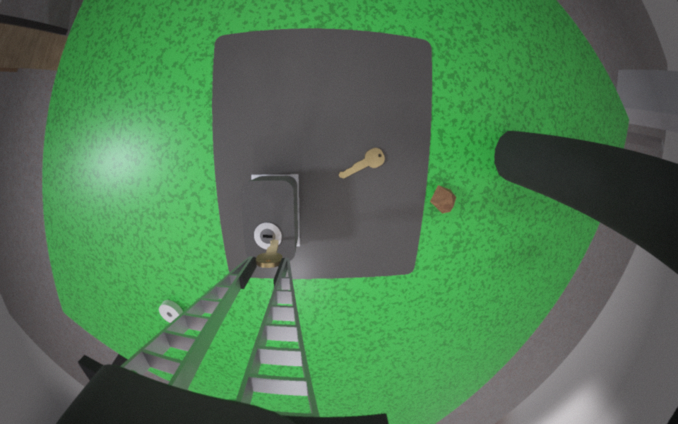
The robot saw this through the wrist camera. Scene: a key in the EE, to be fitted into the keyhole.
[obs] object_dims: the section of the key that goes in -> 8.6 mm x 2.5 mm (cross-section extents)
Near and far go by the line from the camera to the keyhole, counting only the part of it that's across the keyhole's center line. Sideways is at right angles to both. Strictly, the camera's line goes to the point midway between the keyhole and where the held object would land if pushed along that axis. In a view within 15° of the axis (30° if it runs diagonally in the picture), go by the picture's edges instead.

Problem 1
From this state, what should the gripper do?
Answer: Tilt the key's back end 3.2° to the left, pivoting on its tip. Move the key 7.2 mm to the left. Then slide it straight in.
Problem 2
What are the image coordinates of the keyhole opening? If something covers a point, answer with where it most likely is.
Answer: (267, 236)
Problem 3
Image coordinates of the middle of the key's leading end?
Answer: (274, 240)
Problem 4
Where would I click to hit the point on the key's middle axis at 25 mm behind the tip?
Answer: (271, 251)
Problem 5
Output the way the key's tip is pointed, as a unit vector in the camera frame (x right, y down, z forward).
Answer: [-0.13, -0.20, 0.97]
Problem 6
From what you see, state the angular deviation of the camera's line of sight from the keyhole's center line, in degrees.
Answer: 22.0°
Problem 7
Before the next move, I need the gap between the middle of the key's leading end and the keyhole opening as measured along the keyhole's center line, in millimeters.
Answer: 2.5 mm
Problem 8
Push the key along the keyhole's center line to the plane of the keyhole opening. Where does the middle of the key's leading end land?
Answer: (274, 239)
